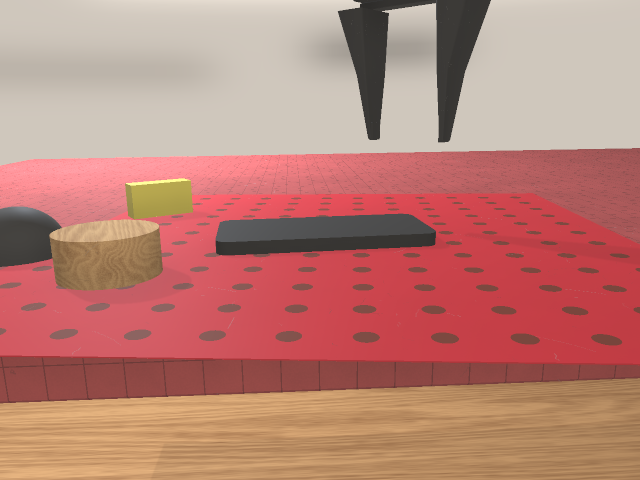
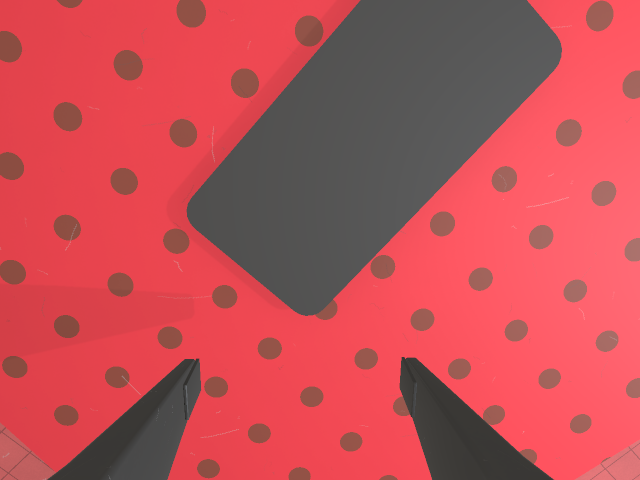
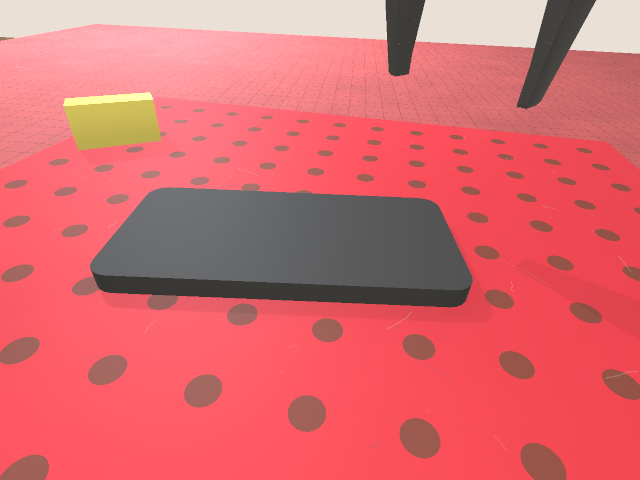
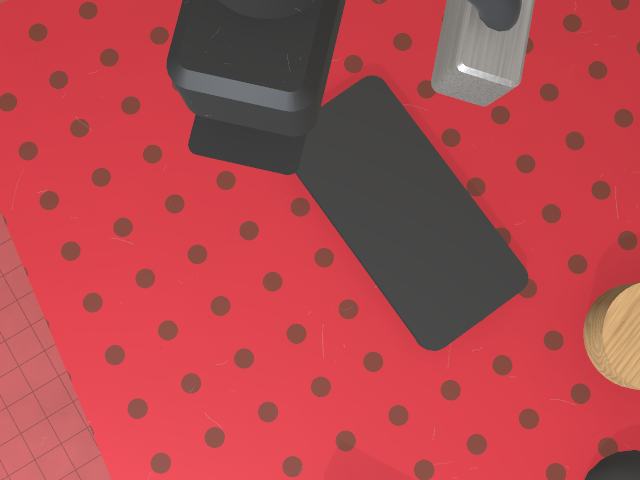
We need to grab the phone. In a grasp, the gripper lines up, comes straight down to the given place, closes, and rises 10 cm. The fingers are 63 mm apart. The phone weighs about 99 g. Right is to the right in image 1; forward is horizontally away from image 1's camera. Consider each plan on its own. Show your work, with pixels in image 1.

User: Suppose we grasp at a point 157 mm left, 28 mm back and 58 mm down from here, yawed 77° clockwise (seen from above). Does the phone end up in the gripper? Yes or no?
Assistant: Open fingertips: (189, 226) and (238, 211)
Their height above the table: 15 mm
Way in: clear.
Between the pads: nothing. They close 6 mm short of it.
Answer: No

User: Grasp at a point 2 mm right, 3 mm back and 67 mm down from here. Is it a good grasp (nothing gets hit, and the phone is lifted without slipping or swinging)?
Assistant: Open fingertips: (377, 216) and (441, 225)
Their height above the table: 6 mm
Way in: clear.
The fingers overlap it by 4 mm from their tips.
They meet a corner or a slope.
That's too steep for friction to hold.
Answer: No.
